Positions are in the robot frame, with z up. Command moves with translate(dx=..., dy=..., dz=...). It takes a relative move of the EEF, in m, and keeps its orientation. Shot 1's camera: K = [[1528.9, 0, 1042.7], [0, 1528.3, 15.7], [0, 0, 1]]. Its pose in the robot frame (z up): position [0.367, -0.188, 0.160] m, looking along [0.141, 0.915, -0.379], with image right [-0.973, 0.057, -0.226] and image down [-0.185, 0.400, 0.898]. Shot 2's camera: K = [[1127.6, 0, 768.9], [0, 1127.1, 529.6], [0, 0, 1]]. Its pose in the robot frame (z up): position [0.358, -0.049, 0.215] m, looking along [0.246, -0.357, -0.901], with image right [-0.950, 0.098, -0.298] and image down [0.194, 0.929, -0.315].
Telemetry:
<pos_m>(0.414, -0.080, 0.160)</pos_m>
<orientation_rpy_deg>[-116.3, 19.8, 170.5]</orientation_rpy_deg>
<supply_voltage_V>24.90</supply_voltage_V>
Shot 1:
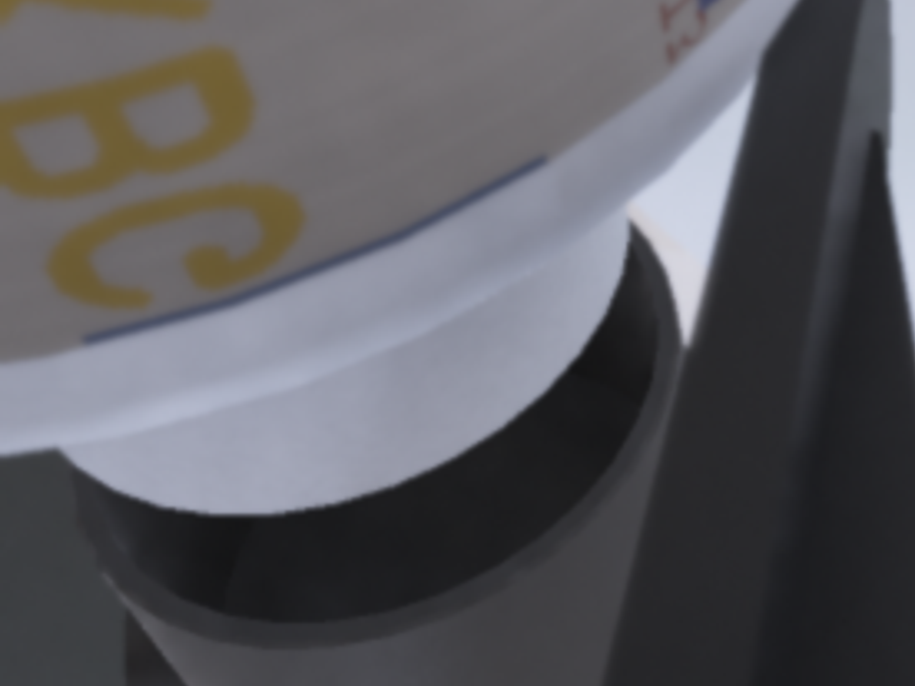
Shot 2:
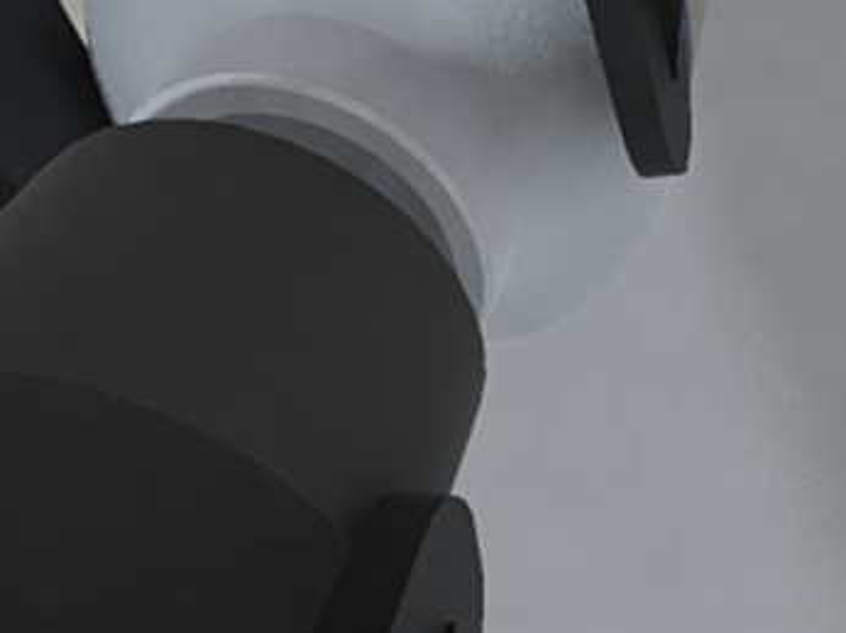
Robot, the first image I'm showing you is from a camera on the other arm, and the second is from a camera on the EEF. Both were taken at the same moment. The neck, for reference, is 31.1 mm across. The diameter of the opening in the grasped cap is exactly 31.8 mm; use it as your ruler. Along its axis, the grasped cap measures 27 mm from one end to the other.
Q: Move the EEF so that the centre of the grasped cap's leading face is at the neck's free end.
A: translate(dx=0.000, dy=-0.009, dz=-0.004)

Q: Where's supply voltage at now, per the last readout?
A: 24.90 V
